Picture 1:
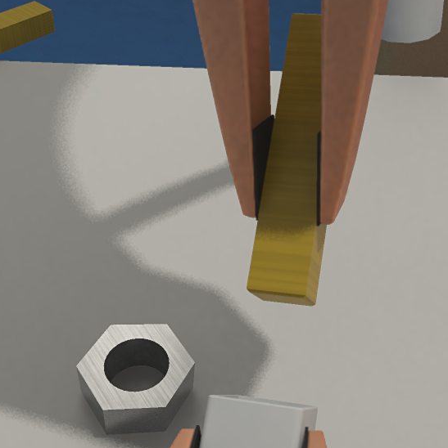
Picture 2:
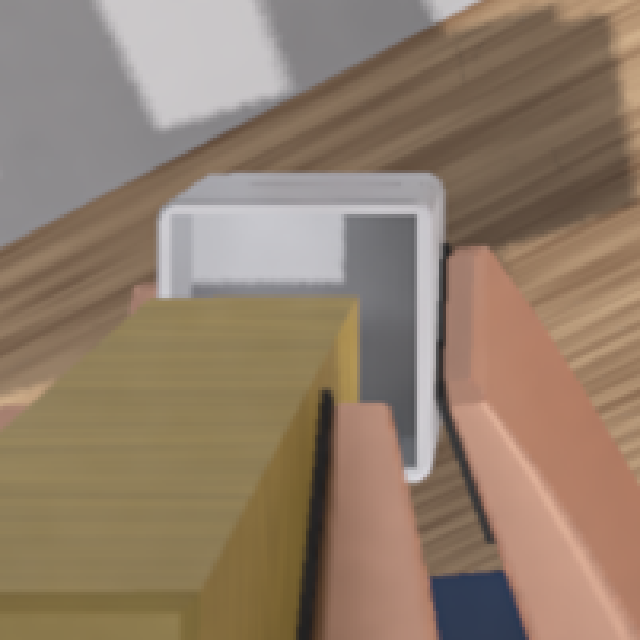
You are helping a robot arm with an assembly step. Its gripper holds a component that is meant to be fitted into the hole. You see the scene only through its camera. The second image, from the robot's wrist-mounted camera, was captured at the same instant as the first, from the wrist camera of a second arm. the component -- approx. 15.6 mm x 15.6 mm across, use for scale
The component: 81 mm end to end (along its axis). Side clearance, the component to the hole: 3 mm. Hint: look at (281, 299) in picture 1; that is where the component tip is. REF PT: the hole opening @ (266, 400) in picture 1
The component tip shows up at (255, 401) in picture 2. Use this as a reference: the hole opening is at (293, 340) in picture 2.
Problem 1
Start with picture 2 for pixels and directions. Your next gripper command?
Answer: It's lined up and straight, so slide it straight in.
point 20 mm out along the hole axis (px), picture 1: (278, 324)
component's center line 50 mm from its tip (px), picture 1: (308, 126)
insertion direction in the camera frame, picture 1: [-0.13, 0.97, -0.20]
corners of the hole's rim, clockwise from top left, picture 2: (170, 214), (417, 213), (417, 468), (168, 469)
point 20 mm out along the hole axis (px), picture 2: (265, 384)
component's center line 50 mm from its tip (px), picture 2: (137, 584)
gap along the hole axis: 27 mm
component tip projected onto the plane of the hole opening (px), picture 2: (293, 340)
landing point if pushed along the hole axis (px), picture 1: (266, 400)
